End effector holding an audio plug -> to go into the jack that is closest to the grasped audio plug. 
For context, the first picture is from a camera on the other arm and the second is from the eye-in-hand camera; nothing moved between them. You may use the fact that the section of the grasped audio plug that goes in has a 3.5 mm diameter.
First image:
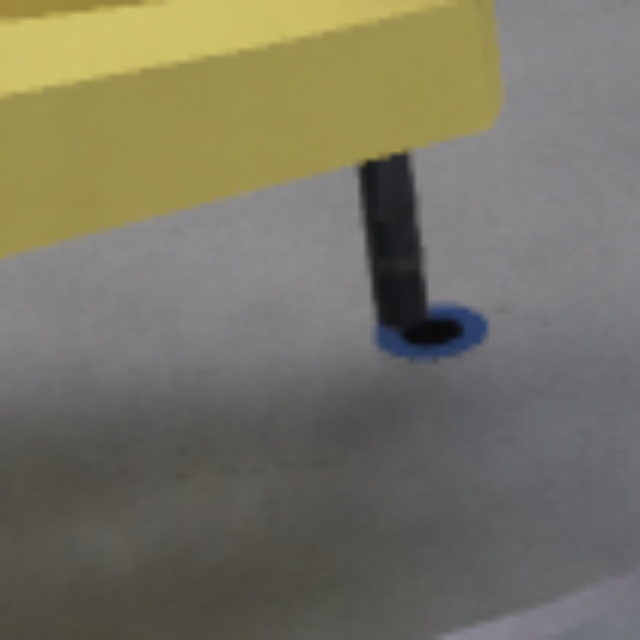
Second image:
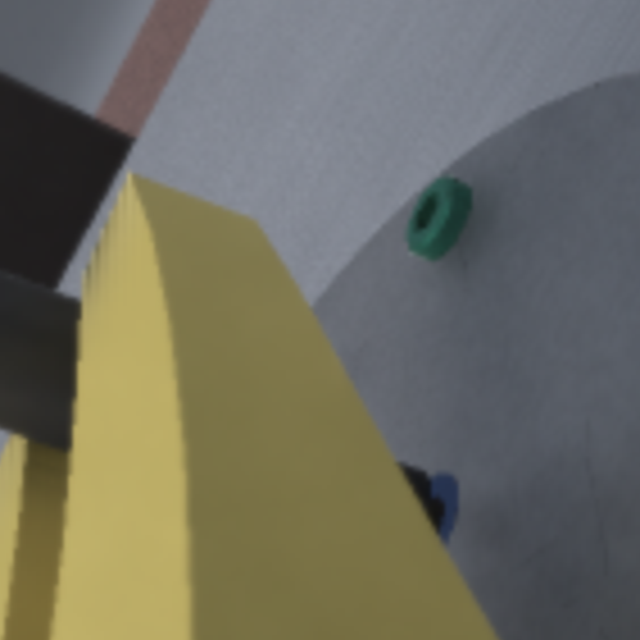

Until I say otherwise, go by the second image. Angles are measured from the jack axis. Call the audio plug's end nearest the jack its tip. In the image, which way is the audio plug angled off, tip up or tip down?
Tip up

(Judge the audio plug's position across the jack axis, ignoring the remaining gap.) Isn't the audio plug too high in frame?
Yes

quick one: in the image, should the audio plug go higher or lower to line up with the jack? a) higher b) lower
b

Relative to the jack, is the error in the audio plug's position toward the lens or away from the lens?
Toward the lens

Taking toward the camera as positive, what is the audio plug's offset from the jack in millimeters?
3.5 mm

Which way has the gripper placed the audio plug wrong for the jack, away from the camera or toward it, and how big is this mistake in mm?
Toward the camera, 3.5 mm.

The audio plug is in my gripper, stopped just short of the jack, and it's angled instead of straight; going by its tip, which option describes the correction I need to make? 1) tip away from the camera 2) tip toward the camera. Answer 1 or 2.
1
